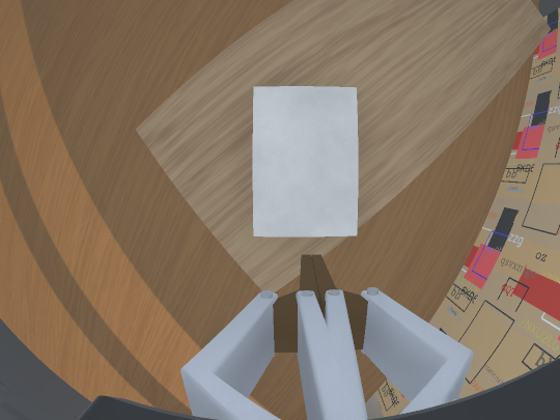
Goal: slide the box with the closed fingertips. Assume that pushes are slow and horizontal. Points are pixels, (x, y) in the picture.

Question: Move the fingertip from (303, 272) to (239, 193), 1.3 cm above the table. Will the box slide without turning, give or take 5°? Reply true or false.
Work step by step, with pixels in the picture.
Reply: In the picture, it goes mostly up.
The center of mass is at (304, 161).
The push's line passes left of the center of mass.
Pushing up, left of the center of mass, turns it clockwise.
Answer: false
